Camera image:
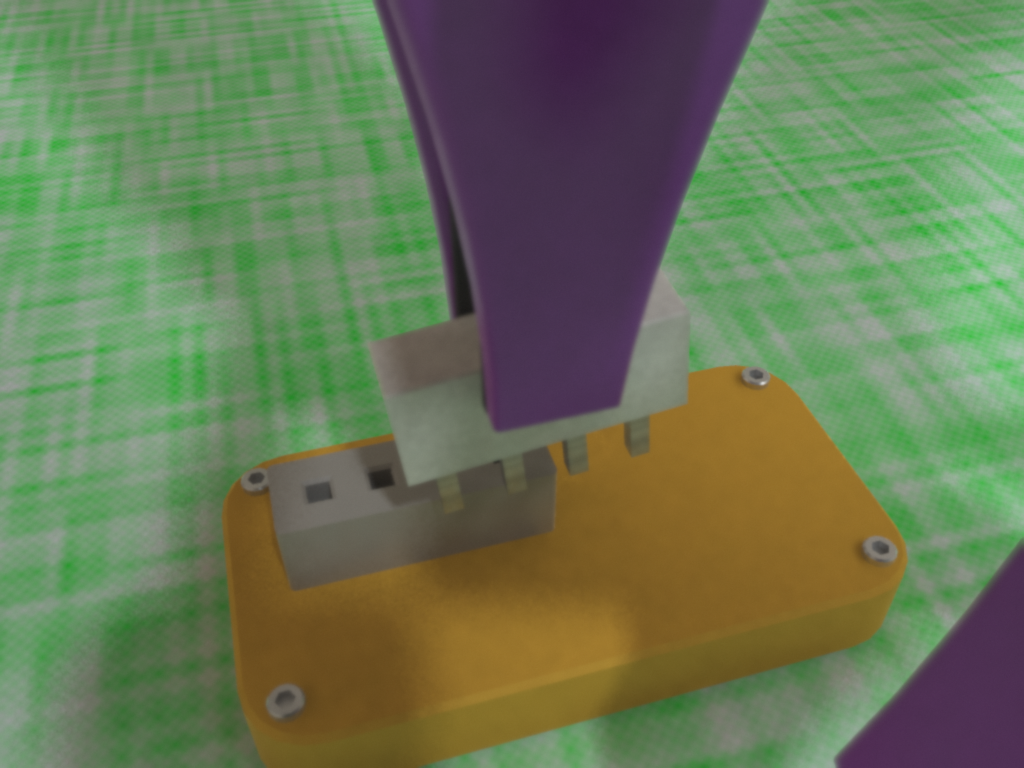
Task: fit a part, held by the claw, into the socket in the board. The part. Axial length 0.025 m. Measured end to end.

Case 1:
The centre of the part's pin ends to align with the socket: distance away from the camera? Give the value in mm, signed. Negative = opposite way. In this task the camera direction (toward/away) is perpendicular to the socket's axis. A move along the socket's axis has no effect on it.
4.7

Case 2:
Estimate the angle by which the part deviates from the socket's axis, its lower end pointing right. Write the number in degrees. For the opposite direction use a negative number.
6

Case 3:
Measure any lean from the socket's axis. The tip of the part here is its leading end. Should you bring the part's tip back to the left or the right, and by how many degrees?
The left, 6°

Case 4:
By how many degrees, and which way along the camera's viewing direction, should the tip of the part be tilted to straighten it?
3° toward the camera

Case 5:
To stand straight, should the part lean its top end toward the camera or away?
away
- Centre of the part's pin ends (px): (545, 475)
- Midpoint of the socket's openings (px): (411, 469)
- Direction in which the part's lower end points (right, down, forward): [0.10, 0.70, 0.71]
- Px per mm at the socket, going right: 7.8
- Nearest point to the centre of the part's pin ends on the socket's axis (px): (410, 453)
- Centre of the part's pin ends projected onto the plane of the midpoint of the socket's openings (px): (545, 491)
